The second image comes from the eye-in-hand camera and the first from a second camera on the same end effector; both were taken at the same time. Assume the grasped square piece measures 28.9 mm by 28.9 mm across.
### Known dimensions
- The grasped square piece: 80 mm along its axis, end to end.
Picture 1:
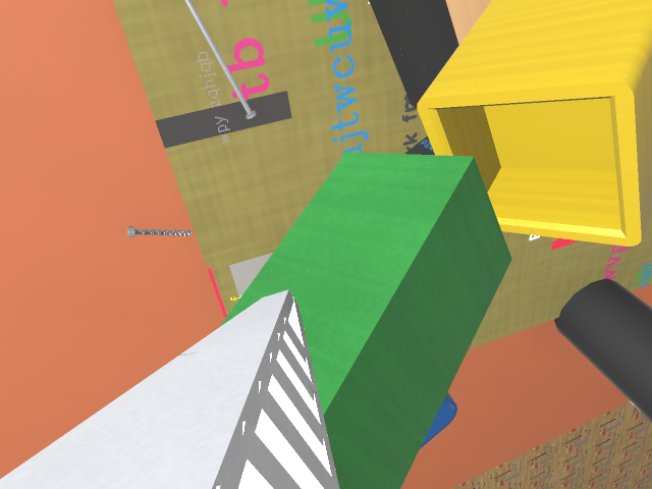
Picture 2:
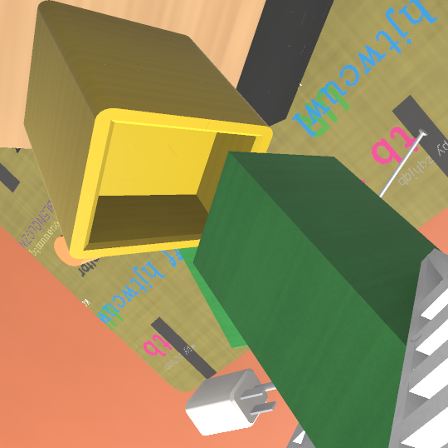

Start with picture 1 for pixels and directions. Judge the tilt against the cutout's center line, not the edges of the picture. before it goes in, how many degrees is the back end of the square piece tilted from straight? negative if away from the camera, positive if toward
-4°

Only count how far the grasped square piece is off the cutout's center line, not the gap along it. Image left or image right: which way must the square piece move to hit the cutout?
Image right

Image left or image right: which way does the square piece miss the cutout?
Image left

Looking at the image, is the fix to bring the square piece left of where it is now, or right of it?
The fix is to bring it right.

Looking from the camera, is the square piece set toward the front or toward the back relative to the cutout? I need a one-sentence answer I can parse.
It is set toward the back.

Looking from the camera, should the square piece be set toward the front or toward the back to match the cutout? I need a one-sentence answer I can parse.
It should be set toward the front.

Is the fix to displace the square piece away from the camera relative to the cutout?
No
